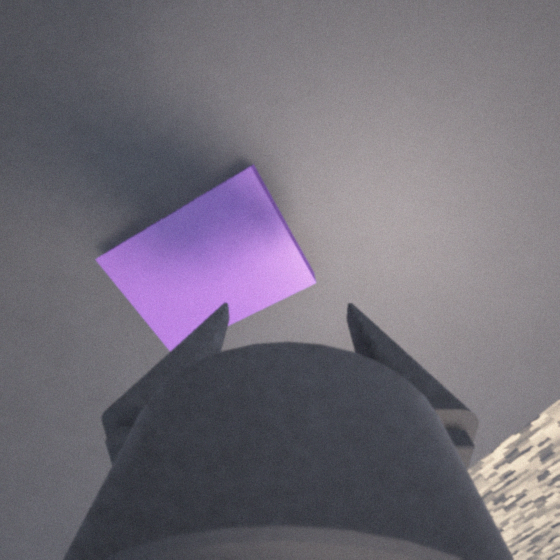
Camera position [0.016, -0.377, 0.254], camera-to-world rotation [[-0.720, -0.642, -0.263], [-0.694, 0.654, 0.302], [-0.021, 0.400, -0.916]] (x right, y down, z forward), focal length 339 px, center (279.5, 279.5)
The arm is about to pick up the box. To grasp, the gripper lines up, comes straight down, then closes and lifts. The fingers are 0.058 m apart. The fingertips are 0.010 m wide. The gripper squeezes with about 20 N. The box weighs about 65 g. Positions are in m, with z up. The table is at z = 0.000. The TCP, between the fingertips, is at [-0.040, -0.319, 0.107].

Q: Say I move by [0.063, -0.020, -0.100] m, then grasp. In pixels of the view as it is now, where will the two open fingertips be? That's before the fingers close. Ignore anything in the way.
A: [201, 167] and [284, 166]

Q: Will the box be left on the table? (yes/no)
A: yes

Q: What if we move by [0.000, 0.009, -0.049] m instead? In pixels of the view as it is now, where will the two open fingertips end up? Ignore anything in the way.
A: [231, 282] and [323, 283]

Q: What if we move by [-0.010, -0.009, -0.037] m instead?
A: [261, 282] and [359, 282]

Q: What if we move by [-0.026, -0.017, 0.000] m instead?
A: [290, 322] and [407, 322]

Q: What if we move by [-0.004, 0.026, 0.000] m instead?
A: [202, 346] and [314, 346]
